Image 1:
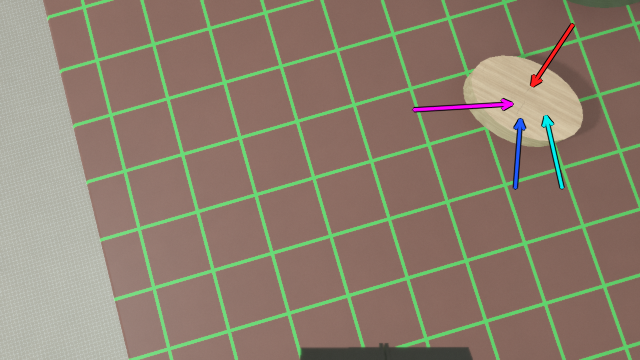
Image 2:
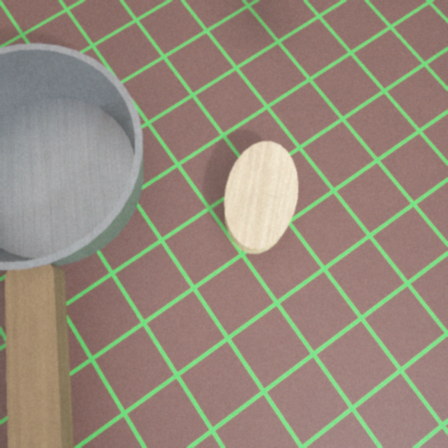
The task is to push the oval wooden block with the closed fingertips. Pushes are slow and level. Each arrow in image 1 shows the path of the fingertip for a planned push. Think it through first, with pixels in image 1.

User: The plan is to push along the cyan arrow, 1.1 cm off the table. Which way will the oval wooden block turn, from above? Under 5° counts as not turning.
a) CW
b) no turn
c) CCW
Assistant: Center of mass: (521, 102)
Path: (561, 187) to (546, 117)
Looking along the push, its line passes 0.9 cm right of the center of mass.
Pushing on the right turns it counterclockwise.
Answer: c
